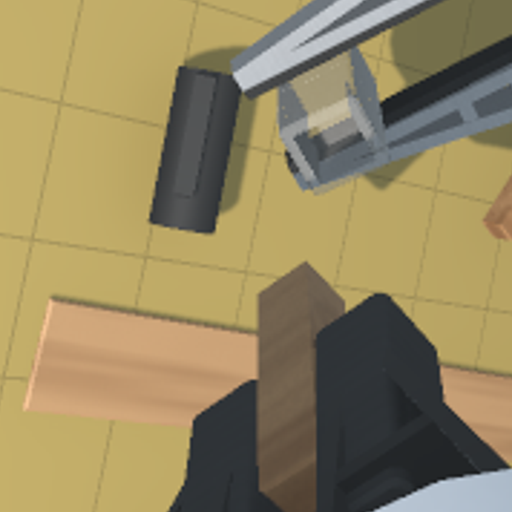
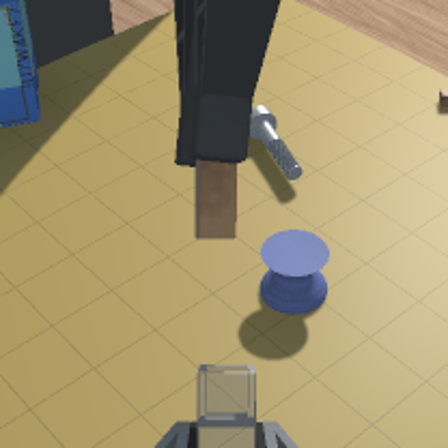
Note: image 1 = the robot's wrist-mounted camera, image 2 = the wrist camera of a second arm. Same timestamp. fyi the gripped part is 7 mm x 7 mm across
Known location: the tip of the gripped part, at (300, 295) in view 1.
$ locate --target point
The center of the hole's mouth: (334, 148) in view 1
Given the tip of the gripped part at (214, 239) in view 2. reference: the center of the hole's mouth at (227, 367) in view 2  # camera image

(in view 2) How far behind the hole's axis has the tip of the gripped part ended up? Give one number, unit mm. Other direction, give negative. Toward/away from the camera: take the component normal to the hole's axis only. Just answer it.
7.0

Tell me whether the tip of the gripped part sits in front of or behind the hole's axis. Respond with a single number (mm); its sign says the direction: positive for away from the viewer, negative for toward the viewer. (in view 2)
7.0

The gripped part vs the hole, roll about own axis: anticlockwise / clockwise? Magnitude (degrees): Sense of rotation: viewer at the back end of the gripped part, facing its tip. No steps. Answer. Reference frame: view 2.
12 degrees anticlockwise

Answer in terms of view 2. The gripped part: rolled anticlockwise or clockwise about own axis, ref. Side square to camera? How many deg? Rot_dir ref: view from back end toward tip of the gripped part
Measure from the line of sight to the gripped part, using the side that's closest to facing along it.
Hard to tell from this view: probably between 14 degrees clockwise and 15 degrees anticlockwise. I'd look again from closer, or from another side.
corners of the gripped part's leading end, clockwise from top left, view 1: (262, 292), (305, 262), (338, 297), (296, 326)
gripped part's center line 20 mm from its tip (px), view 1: (307, 407)
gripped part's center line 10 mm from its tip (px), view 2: (215, 188)
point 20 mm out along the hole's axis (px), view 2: (227, 263)
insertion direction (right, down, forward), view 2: [-0.01, 0.99, 0.10]
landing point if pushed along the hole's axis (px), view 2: (214, 363)
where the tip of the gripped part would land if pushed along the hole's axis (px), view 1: (294, 186)
